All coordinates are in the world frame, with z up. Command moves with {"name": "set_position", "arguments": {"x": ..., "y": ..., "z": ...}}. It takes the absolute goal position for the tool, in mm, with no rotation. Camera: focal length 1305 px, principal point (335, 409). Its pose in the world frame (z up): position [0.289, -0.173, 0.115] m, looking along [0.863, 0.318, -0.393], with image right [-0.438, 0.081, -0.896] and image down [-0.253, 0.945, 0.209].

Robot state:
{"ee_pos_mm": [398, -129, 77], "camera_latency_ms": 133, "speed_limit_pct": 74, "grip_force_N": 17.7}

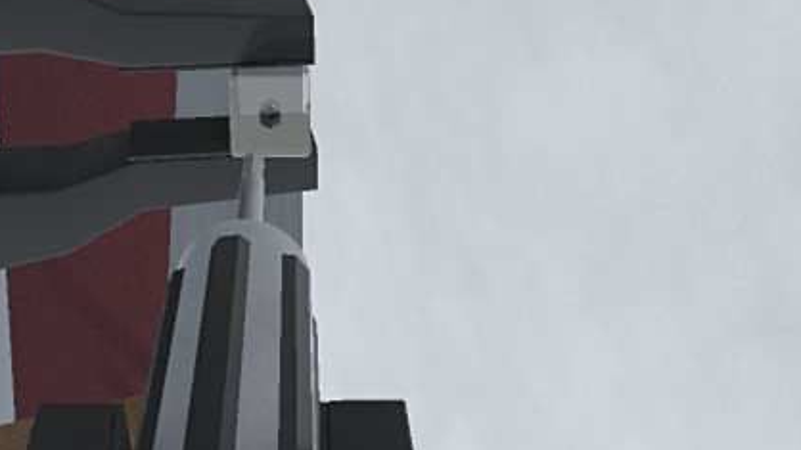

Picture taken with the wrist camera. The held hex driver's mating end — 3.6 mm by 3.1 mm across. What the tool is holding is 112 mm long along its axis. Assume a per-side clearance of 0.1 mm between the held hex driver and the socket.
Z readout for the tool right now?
77

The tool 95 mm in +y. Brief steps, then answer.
Now at [398, -129, 77]
Move by [0, 95, 0]
x: 398 + 0 = 398
y: -129 + 95 = -34
z: 77 + 0 = 77
Answer: {"name": "set_position", "arguments": {"x": 398, "y": -34, "z": 77}}

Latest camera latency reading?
133 ms
